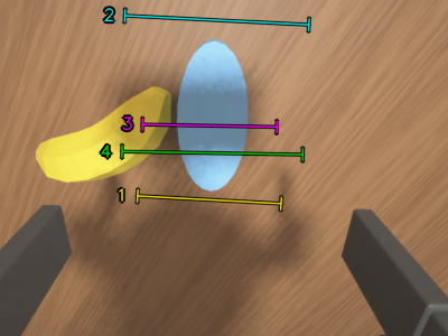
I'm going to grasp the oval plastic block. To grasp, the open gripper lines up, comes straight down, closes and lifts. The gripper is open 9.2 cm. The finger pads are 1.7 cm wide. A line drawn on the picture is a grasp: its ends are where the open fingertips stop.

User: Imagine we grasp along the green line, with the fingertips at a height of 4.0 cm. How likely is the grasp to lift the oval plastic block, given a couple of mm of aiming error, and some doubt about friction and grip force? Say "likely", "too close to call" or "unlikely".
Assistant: unlikely
